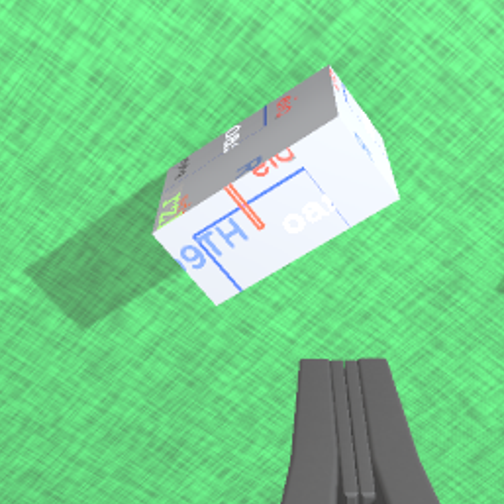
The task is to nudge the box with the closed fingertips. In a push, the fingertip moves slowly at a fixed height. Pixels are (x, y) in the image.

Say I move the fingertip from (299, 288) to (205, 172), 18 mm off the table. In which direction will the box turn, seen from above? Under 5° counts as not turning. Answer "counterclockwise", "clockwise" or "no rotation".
clockwise
